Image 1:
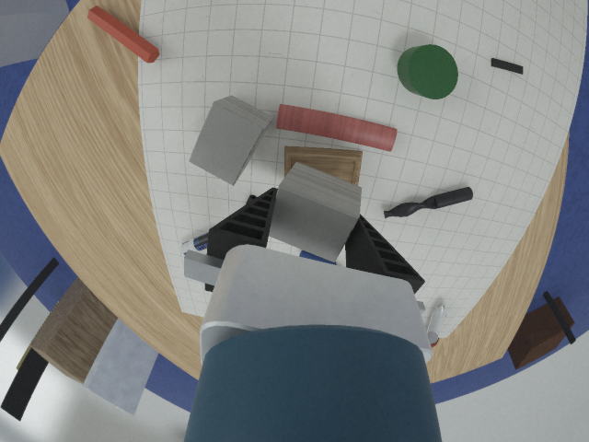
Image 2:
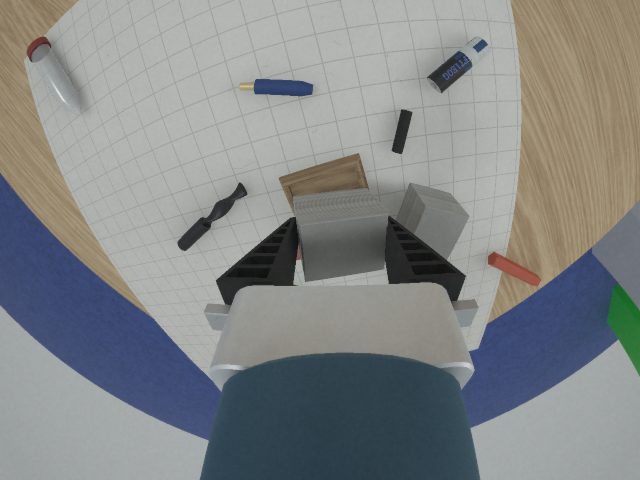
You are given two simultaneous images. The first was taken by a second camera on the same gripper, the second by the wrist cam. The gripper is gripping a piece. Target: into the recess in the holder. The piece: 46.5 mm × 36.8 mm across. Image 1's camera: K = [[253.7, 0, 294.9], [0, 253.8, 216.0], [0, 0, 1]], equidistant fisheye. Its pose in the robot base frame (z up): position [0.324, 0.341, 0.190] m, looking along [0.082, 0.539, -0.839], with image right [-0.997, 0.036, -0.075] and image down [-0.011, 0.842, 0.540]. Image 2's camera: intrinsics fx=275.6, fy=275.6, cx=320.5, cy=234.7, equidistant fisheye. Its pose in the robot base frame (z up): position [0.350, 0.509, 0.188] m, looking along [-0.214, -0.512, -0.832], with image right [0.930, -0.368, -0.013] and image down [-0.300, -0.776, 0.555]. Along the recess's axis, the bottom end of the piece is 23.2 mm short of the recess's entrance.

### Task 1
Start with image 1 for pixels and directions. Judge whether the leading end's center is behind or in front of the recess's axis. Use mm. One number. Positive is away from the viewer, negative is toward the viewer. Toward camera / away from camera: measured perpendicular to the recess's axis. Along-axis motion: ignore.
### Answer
-0.8
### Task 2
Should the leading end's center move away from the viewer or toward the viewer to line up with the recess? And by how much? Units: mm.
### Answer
0.8 mm away
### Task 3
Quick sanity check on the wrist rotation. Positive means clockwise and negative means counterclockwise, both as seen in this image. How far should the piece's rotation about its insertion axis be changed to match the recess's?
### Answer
-15°
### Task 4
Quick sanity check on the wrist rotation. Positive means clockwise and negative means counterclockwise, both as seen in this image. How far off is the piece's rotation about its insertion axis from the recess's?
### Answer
15°
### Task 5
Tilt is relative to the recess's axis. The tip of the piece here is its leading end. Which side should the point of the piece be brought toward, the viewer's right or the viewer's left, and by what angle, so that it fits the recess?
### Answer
The viewer's left, 11°
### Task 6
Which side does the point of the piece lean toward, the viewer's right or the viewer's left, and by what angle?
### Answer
The viewer's right, 11°
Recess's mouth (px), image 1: [321, 183]
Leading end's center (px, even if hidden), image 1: [320, 196]
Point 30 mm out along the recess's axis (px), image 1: [322, 202]
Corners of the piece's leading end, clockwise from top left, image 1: [297, 162], [360, 187], [341, 227], [284, 204]
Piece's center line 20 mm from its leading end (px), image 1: [315, 210]
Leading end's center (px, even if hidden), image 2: [331, 217]
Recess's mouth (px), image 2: [329, 201]
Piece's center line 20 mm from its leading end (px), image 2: [338, 232]
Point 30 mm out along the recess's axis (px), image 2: [329, 222]
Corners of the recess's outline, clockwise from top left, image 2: [287, 187], [354, 167], [368, 214], [306, 231]
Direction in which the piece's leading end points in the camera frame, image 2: [-0.16, -0.49, 0.86]
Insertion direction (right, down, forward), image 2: [0.01, -0.56, 0.83]
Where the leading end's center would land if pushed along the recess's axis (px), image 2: [330, 201]
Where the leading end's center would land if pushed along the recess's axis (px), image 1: [320, 182]
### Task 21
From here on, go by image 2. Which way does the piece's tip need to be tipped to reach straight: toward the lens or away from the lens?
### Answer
Toward the lens, by 3°.
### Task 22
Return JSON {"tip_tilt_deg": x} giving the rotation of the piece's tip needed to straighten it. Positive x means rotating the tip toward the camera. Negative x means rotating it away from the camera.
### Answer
{"tip_tilt_deg": 3}
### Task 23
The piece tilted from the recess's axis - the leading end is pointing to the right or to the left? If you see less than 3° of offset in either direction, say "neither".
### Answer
Left
